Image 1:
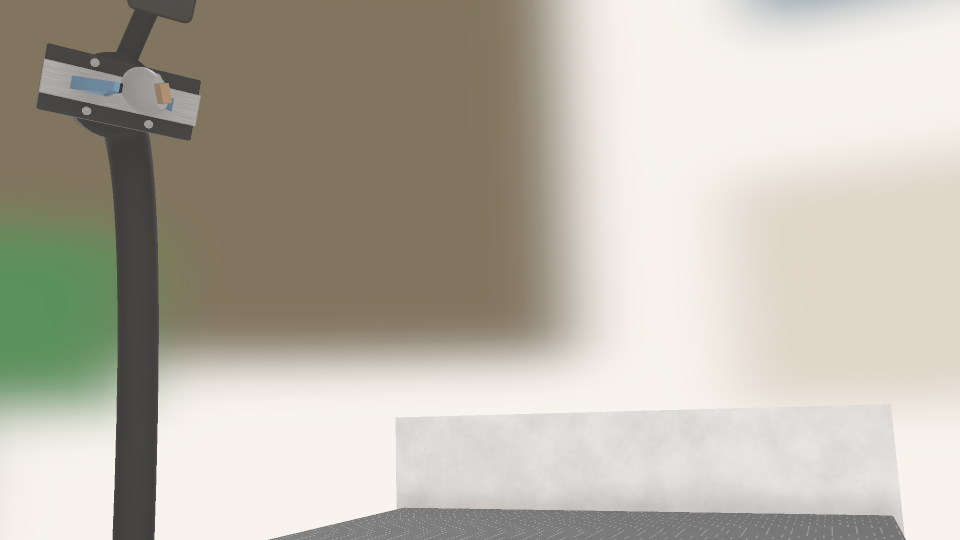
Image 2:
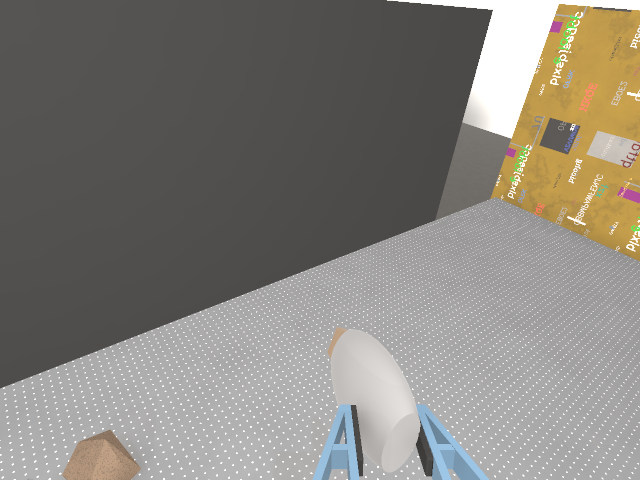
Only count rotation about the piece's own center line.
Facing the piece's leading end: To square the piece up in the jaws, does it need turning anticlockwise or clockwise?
clockwise
